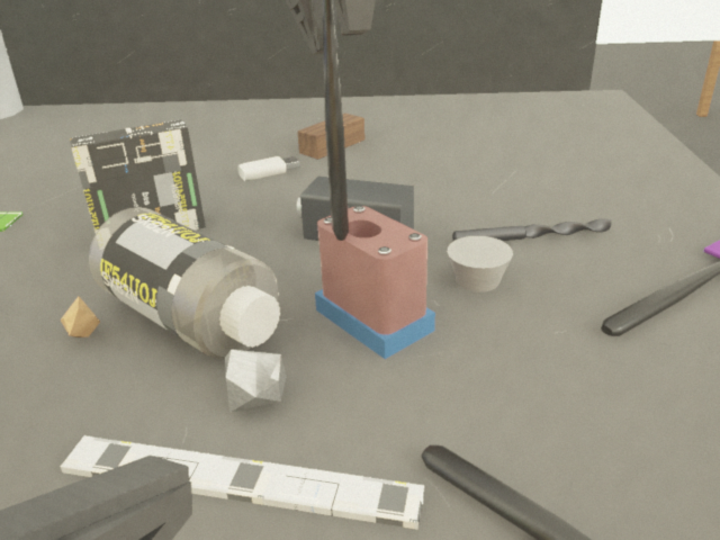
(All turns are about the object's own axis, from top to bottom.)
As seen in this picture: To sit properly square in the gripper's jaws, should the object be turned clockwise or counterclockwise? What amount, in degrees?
15 degrees counterclockwise
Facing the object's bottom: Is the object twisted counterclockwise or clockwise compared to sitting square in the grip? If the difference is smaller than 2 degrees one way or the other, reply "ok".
Counterclockwise
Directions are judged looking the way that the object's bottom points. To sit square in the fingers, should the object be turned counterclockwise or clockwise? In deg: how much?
15 degrees counterclockwise
